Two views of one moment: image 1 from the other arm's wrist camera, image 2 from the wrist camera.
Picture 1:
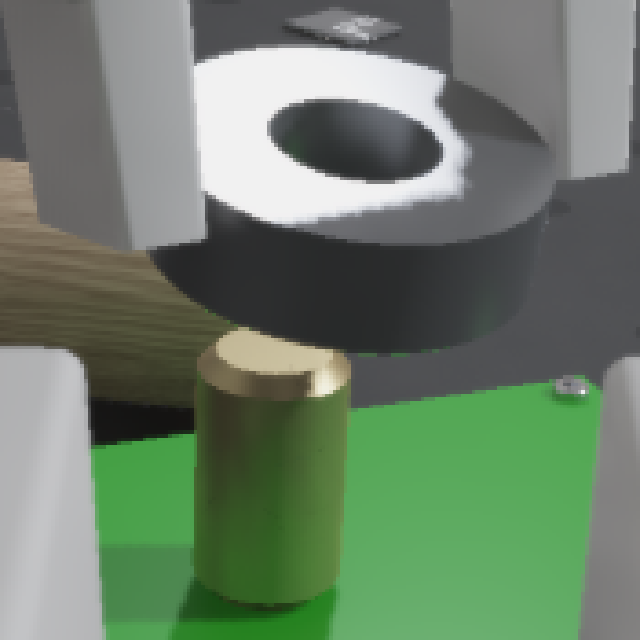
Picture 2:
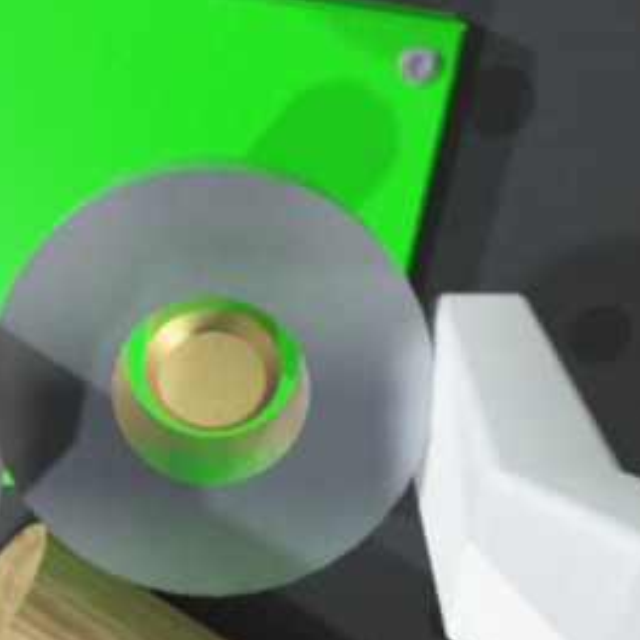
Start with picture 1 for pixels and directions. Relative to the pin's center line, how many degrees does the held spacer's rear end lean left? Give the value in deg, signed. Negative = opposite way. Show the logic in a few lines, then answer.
Leading end at (337, 246)
10 mm back along its center line: (352, 156)
If it were straight, that would be at (342, 149)
The difference has a component of 10.3 px right
At about 10.37 px/mm, that's 10.3 / 10.37 = 1.0 mm
Its rear end leans asin(1.0 / 10) = 6° that way, so its leading end points left
Answer: -6
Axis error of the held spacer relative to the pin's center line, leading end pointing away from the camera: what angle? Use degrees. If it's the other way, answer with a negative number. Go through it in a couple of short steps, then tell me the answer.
Leading end at (337, 246)
10 mm back along its center line: (352, 156)
If it were straight, that would be at (342, 149)
The difference has a component of 5.0 px toward the camera
At about 3.37 px/mm, that's 5.0 / 3.37 = 1.5 mm
Its rear end leans asin(1.5 / 10) = 9° that way, so its leading end points away from the camera
Answer: 9
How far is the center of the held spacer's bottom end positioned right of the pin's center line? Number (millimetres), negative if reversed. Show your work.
Leading end at (337, 246), pin at (275, 349)
Gap along the axis ≈ 15.8 mm
Pushed straight on, it lands at (330, 391)
Its miss has a component of 56.7 px right
Scale that way ≈ 9.63 px/mm
Offset = 56.7 / 9.63 = 5.9 mm
Answer: 5.9
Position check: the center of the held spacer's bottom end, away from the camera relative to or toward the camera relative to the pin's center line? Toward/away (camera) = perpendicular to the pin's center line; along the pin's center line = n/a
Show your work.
Picture 1: leading end at (337, 246), pin at (275, 349)
Picture 2: leading end at (212, 354), pin at (212, 380)
Let g be the gap along the axis, d the offset away from picture 1's camera, and s the offset to the right in picture 1
s ≈ 5.9 mm
In picture 1 it looks 10.4 mm out along the axis: 0.91 g + 0.41 d - 0.01 s = 10.4
In picture 2 it looks -2.6 mm out along the axis: 0.47 g + 0.75 d - 0.46 s = -2.6
Solving: g = 15.9 mm, d = -9.8 mm
Answer: toward
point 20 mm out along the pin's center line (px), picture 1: (282, 169)
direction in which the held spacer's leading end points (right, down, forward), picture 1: [-0.16, 0.82, 0.54]
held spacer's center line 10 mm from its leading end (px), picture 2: (211, 386)
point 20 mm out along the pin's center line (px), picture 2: (211, 476)
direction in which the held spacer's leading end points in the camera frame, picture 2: [0.00, -0.24, 0.97]
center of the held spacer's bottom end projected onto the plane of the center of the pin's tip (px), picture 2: (213, 290)
